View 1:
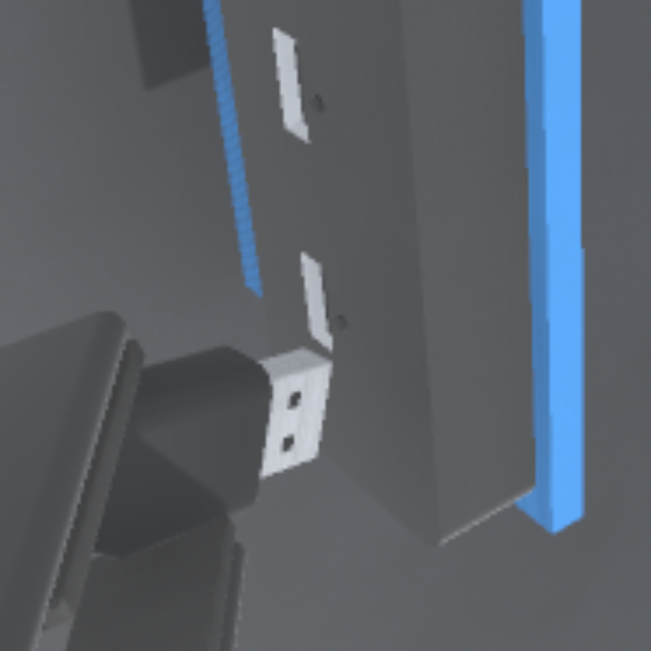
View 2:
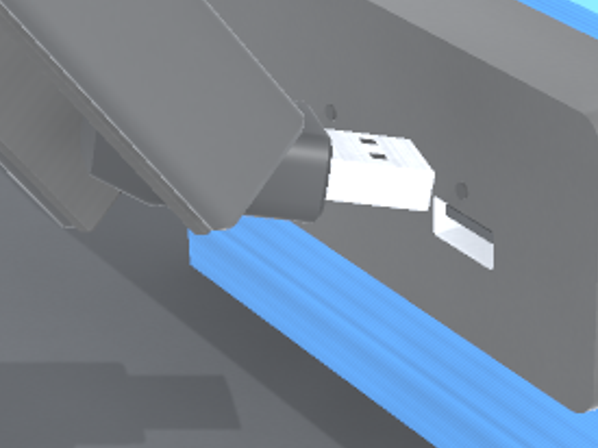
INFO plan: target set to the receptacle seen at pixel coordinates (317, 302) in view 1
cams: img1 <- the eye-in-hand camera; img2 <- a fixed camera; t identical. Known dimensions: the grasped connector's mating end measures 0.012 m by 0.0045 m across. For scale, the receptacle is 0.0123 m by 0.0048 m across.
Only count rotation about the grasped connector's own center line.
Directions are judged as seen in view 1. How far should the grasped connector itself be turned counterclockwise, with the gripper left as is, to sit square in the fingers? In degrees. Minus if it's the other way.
21

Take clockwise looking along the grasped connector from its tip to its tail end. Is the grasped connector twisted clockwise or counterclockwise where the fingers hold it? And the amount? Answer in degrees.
21 deg counterclockwise

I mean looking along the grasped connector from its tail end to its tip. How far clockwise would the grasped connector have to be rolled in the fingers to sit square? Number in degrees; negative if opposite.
-21

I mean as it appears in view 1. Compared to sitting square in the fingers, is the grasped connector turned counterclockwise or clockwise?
clockwise
